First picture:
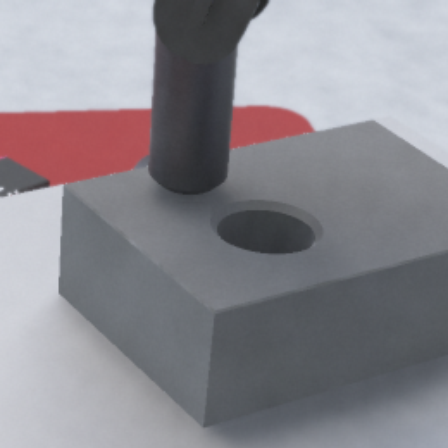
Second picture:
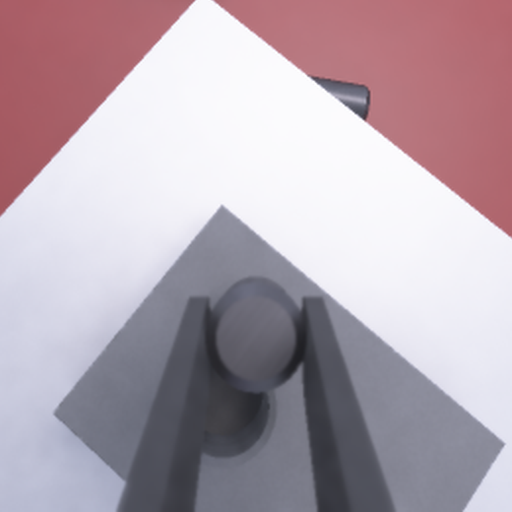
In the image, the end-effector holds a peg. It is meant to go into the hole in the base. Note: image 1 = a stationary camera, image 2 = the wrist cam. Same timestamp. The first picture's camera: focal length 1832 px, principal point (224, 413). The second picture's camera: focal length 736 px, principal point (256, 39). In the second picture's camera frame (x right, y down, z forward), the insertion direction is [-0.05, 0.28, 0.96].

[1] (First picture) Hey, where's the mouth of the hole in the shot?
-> (266, 226)
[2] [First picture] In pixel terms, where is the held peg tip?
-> (187, 179)
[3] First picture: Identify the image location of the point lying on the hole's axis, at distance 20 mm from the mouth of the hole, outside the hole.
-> (276, 137)
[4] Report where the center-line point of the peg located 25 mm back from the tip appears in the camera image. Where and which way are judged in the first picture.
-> (194, 70)
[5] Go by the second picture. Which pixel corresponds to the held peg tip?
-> (256, 314)
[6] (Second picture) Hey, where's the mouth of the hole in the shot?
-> (224, 408)
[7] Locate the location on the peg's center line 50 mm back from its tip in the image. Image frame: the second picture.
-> (256, 337)
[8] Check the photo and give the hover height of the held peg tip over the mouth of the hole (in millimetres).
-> 3 mm
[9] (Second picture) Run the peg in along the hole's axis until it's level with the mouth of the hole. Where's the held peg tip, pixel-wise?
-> (255, 313)
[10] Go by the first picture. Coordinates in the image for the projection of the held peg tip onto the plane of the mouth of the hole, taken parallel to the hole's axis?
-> (186, 192)
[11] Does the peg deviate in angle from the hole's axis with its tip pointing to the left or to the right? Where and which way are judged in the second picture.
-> Right
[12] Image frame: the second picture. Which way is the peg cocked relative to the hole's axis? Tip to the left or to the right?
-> Right
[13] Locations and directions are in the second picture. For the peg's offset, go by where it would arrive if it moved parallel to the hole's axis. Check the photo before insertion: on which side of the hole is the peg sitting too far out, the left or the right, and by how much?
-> The right, 7 mm
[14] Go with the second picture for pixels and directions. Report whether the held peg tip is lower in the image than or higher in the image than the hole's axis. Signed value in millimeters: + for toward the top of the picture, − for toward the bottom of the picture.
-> +20
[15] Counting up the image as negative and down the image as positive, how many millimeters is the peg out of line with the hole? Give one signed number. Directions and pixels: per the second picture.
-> -20 mm
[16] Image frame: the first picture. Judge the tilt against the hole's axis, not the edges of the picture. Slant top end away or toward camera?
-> away
